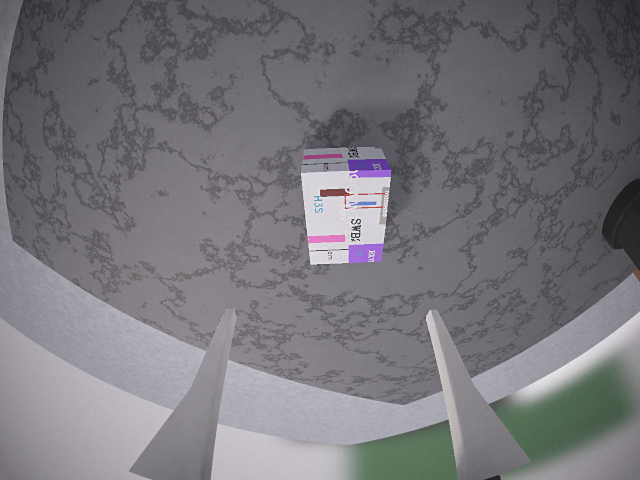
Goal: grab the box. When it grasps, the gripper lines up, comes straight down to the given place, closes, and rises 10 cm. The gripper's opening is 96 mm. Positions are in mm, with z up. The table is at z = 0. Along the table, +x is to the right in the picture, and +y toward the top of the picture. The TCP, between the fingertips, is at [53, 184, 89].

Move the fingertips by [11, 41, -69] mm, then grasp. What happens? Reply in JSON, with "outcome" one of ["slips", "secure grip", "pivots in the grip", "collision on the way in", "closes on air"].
{"outcome": "secure grip"}

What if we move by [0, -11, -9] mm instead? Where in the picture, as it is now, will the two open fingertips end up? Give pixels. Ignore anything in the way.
[242, 309] and [418, 311]

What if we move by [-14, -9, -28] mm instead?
[225, 280] and [389, 284]

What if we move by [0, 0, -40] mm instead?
[248, 255] and [411, 257]

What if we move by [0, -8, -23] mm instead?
[245, 286] and [414, 288]
